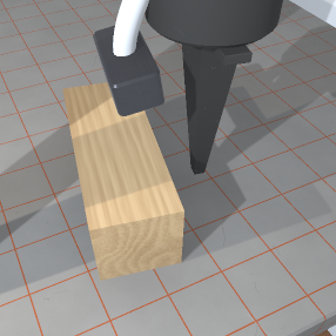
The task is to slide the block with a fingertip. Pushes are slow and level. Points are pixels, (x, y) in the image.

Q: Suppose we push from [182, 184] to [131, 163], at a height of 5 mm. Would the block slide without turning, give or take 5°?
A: No.

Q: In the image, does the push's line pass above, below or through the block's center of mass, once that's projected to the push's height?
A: Above it

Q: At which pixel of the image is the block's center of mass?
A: [117, 169]

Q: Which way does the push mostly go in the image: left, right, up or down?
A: left
